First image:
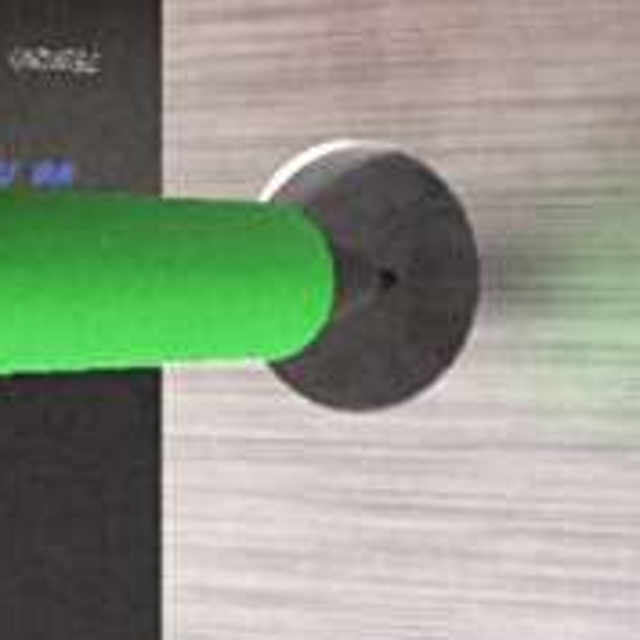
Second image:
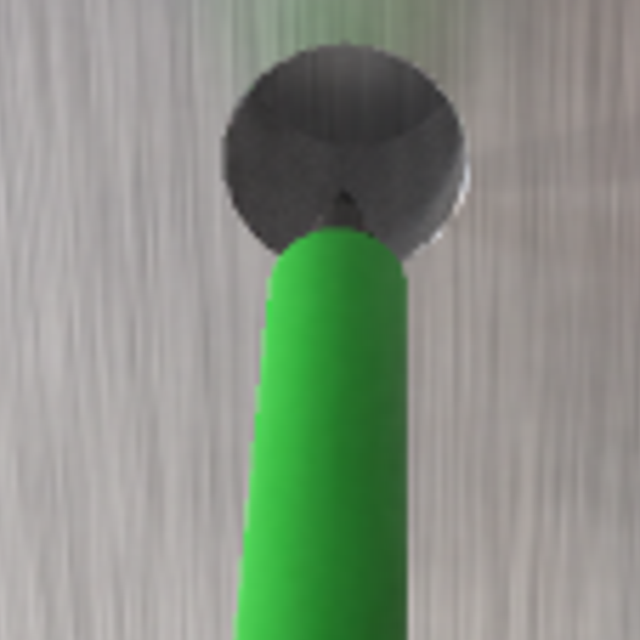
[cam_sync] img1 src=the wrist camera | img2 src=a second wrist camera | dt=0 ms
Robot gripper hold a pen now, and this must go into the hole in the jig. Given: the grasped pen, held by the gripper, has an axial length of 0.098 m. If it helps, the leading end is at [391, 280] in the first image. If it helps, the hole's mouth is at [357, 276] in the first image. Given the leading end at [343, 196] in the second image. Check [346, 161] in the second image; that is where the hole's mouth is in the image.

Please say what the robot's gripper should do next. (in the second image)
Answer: It's lined up and straight, so push it straight in.
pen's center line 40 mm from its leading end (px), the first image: [25, 280]
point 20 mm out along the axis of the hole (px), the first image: [191, 275]
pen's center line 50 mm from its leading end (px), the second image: [325, 552]
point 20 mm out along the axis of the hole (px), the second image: [340, 282]
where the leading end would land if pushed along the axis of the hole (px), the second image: [343, 195]
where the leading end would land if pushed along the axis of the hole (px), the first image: [393, 280]
